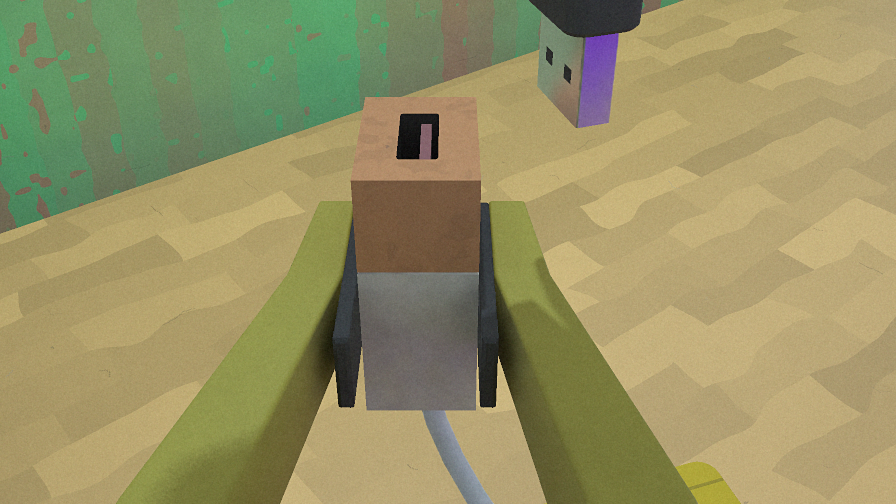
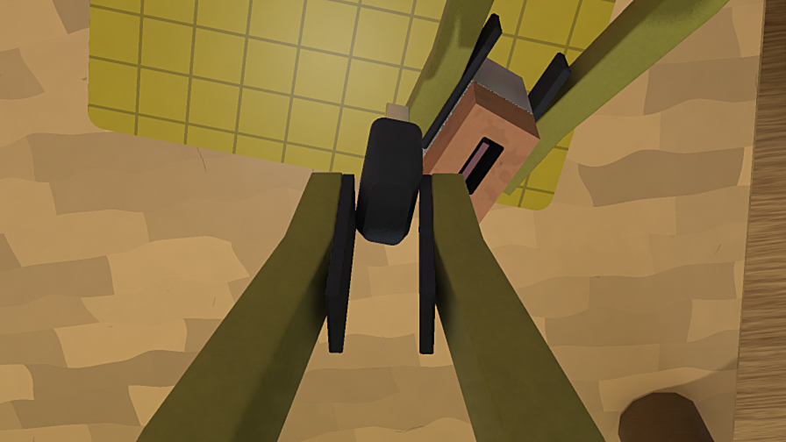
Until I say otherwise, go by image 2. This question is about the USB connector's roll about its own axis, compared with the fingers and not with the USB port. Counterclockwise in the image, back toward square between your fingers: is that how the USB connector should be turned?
Yes

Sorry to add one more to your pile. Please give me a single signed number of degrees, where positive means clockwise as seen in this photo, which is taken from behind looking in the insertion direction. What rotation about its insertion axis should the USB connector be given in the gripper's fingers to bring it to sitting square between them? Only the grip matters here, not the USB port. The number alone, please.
-11

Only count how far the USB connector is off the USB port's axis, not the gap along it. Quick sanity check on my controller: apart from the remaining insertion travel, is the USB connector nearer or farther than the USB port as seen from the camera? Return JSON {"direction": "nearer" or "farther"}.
{"direction": "nearer"}

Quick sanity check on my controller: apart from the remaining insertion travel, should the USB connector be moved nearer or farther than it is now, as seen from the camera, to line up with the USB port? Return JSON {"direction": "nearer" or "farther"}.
{"direction": "farther"}

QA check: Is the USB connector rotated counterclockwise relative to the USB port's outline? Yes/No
Yes

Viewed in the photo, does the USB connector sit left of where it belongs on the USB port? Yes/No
Yes

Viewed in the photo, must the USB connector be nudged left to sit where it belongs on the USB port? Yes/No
No

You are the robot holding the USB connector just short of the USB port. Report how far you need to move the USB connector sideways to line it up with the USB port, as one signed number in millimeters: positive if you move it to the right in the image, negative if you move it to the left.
+17 mm

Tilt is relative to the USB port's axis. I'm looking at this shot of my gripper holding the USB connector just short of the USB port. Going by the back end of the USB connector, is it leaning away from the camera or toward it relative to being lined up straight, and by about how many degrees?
Toward the camera, 2°

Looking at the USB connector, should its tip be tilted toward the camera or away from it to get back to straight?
toward

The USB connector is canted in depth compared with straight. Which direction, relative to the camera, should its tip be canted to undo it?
Toward the camera
